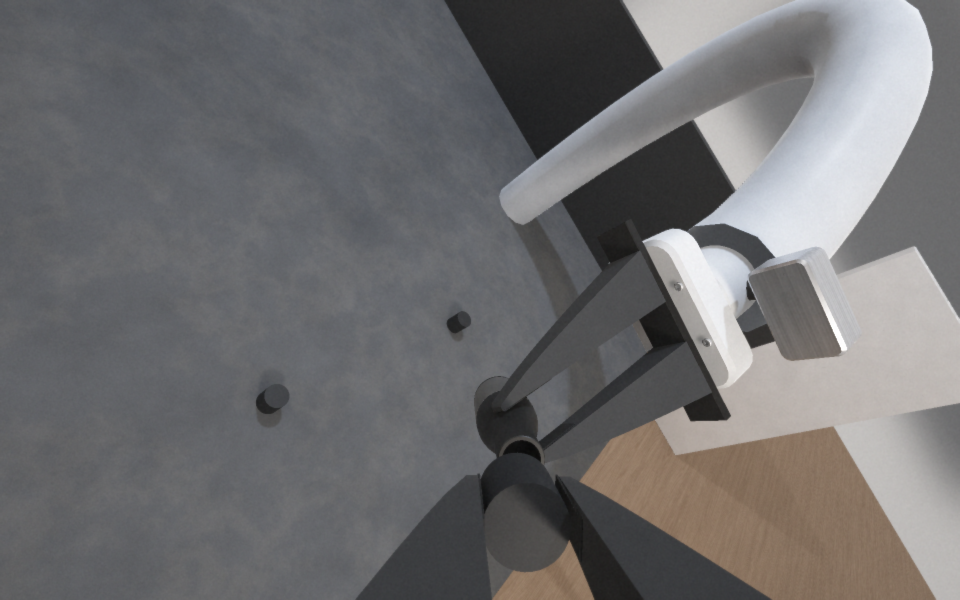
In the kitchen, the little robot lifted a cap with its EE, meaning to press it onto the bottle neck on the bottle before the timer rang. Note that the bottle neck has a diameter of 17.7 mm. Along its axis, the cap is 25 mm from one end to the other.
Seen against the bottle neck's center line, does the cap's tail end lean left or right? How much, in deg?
0 degrees
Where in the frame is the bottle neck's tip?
[521, 459]
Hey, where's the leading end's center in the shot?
[515, 489]
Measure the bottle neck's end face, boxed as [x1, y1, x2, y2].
[497, 435, 545, 483]
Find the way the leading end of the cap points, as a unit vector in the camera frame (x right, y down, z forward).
[-0.03, 0.01, 1.00]
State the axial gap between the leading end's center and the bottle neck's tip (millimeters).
28
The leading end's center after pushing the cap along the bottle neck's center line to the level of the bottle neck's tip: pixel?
[507, 460]
